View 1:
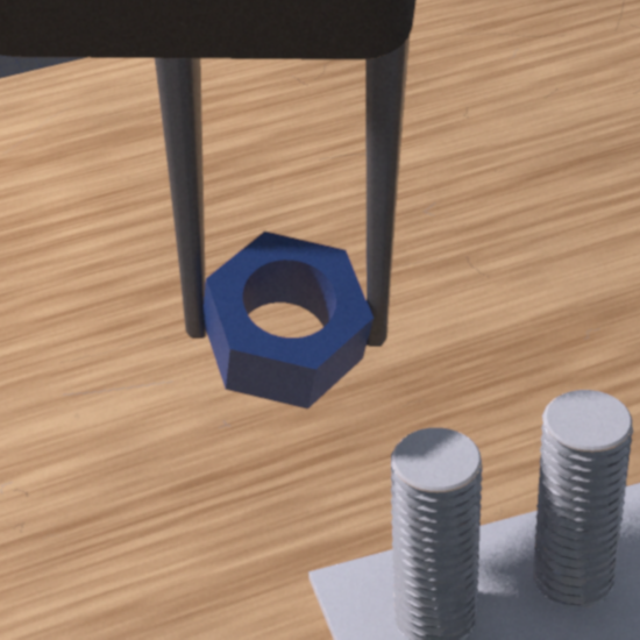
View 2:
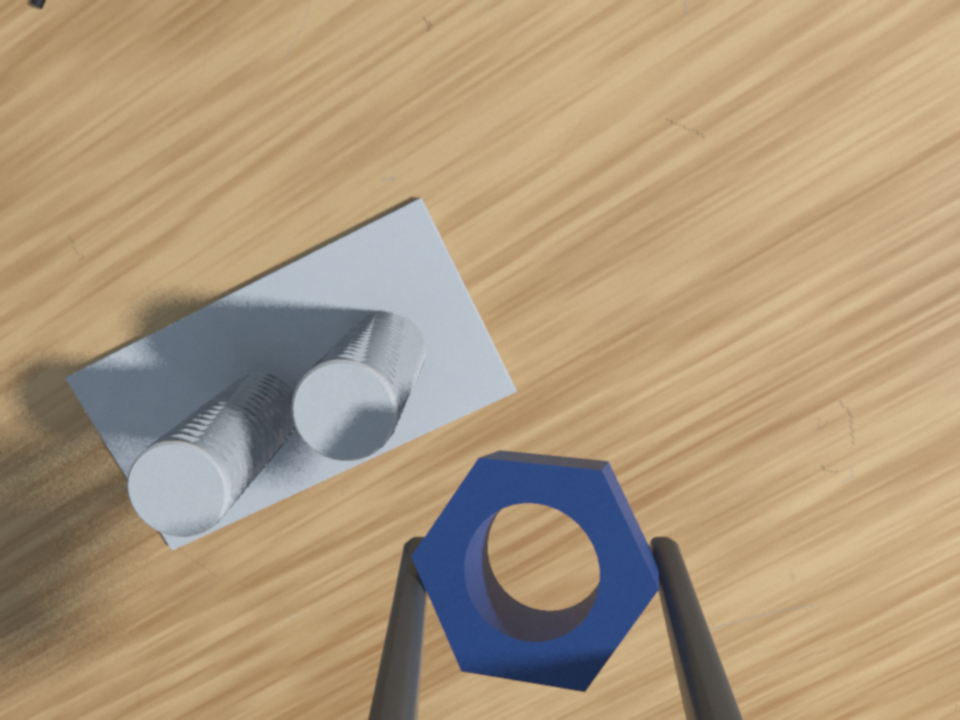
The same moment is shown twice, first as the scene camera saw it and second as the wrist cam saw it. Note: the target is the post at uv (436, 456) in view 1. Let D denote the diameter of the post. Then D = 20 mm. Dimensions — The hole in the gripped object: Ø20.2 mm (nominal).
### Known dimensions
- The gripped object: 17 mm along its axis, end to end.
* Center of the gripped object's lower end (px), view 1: [282, 340]
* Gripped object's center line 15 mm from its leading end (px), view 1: [288, 303]
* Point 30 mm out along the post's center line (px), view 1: [437, 351]
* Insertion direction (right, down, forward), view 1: [0.05, 0.78, 0.62]
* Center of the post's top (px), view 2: [343, 412]
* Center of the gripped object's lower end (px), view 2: [546, 549]
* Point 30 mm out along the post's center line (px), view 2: [300, 473]
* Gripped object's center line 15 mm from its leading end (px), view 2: [532, 569]
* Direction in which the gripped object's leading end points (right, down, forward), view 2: [0.22, 0.05, 0.97]
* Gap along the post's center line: 13 mm
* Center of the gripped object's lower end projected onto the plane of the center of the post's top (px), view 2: [542, 517]
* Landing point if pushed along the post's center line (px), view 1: [285, 382]

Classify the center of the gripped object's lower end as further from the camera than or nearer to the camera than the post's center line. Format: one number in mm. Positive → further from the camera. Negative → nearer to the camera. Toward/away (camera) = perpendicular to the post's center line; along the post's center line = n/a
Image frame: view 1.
25

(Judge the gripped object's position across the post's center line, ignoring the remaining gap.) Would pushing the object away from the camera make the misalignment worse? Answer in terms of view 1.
Yes

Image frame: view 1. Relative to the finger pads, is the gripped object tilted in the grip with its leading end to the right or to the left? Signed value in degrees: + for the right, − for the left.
-12

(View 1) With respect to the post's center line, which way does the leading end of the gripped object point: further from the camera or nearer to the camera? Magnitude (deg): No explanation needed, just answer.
Further, 17°

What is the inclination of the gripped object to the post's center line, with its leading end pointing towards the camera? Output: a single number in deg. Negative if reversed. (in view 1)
-17
